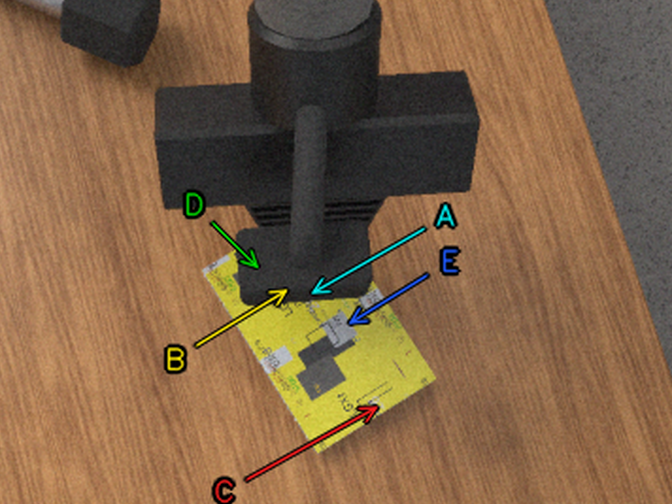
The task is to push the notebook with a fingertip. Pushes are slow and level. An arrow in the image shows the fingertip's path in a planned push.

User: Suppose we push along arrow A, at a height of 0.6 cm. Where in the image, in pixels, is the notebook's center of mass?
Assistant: (318, 325)

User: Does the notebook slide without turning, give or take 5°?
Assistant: No
